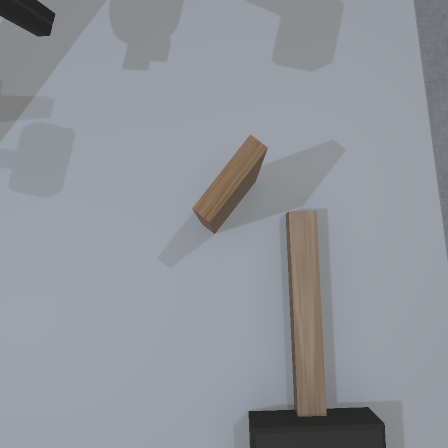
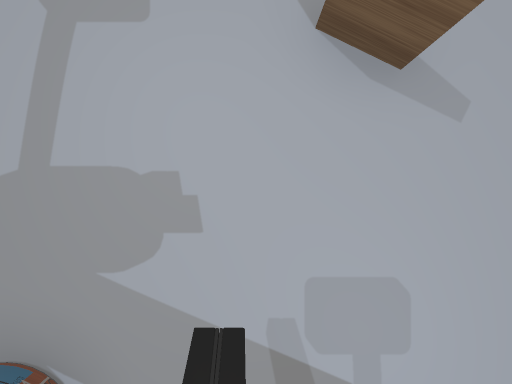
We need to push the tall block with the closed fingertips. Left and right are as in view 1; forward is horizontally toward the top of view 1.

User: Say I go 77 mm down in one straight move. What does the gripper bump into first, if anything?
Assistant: Nothing
